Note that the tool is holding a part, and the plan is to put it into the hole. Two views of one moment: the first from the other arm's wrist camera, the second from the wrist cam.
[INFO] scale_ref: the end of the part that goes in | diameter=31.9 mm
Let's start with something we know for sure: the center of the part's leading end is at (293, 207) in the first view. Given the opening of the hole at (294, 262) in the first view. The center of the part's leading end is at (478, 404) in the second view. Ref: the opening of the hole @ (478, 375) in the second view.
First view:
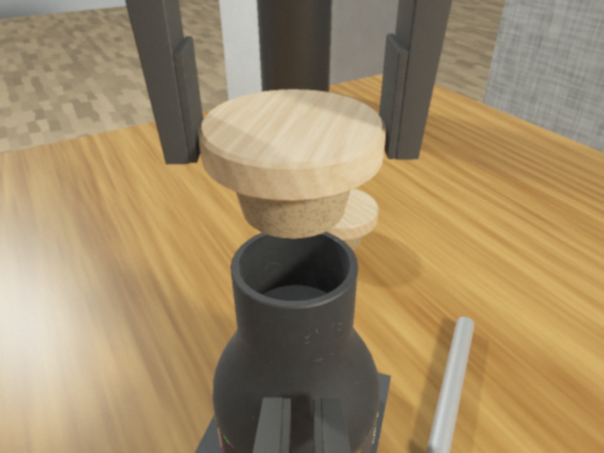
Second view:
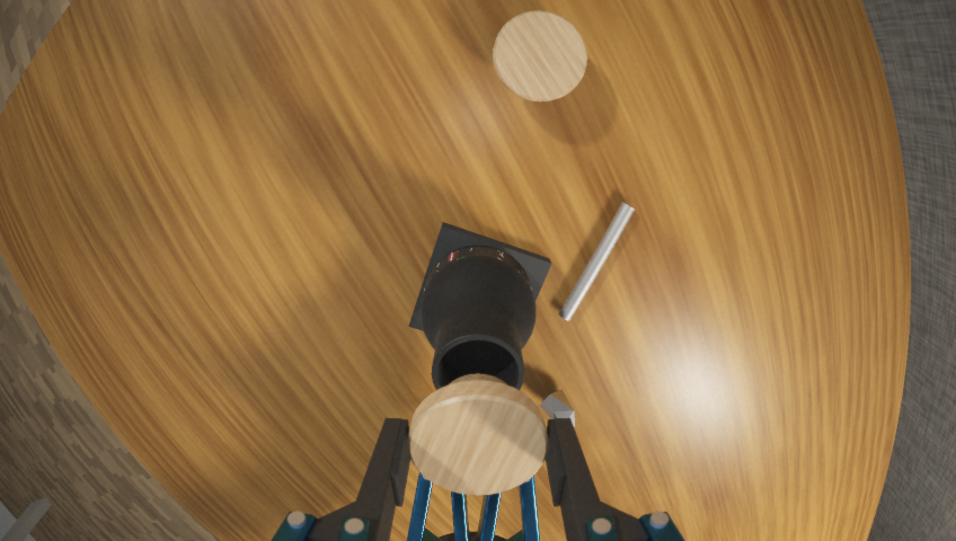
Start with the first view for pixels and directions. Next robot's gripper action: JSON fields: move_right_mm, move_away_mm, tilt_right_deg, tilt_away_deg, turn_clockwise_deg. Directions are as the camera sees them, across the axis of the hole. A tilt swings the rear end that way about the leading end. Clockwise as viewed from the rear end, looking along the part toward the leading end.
{"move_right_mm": 0.0, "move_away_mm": 0.2, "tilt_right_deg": 0, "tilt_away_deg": 0, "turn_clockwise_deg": 0}
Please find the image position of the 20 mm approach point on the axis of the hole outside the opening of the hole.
(293, 204)
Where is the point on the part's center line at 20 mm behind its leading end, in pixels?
(292, 139)
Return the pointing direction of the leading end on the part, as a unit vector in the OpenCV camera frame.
[0.00, 0.82, 0.58]
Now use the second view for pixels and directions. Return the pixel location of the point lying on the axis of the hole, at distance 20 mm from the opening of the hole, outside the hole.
(478, 406)
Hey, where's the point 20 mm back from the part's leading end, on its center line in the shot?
(478, 442)
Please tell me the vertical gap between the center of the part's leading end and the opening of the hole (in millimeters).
19.0 mm
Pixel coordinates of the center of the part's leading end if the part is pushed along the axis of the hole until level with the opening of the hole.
(478, 375)
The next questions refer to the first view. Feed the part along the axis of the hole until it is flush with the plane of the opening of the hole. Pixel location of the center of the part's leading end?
(294, 262)
